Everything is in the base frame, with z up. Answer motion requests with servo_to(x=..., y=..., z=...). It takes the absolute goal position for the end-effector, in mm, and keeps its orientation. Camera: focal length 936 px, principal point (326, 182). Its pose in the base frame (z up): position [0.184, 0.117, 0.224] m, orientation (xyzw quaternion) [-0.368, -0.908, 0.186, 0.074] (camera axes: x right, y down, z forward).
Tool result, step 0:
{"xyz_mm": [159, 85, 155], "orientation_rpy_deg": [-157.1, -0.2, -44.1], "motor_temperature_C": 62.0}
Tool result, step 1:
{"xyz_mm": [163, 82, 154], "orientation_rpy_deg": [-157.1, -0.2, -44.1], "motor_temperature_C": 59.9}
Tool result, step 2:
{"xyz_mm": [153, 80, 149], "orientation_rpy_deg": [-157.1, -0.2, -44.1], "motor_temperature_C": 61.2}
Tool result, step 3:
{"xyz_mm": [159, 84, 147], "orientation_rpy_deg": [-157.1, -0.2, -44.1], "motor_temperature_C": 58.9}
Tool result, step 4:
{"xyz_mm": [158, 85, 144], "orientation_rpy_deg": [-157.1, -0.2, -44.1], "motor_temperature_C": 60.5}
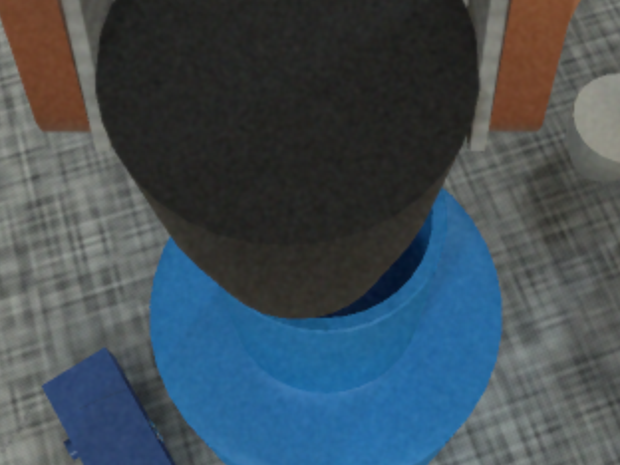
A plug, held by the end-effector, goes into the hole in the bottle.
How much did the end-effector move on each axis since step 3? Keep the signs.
[-1, 1, -3]
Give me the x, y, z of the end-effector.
[158, 85, 144]
